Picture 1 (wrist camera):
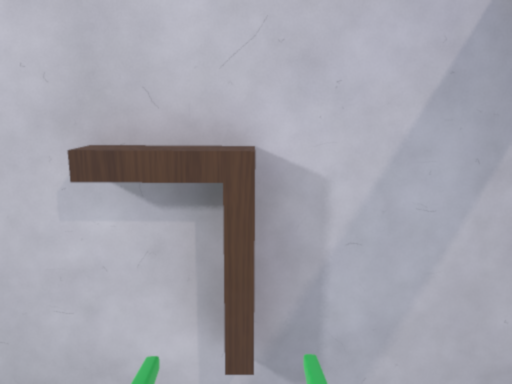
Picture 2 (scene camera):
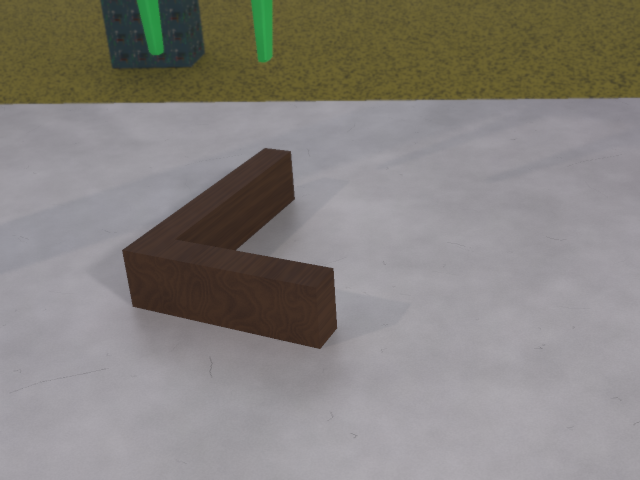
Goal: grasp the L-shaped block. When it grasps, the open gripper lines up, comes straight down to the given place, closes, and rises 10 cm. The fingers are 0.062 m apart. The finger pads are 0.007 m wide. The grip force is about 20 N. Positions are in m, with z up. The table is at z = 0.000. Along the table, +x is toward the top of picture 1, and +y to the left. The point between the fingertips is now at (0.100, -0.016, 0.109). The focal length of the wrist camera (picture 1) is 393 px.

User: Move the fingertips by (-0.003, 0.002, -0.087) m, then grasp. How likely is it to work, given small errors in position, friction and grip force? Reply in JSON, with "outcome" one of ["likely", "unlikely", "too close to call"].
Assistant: {"outcome": "likely"}
